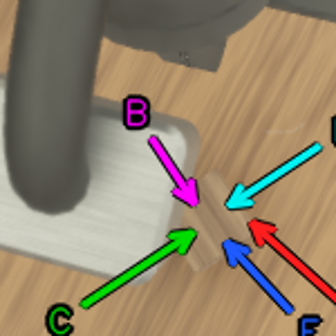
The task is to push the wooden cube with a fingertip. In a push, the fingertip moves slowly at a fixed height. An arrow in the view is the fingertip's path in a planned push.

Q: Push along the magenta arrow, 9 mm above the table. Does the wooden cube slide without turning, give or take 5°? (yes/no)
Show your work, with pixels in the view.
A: The push goes from (152, 139) to (193, 201).
In the view, it goes mostly down.
The center of mass is at (207, 222).
The push's line passes through the center of mass.
Pushing down, through the center of mass, slides it with almost no turn.
Answer: yes
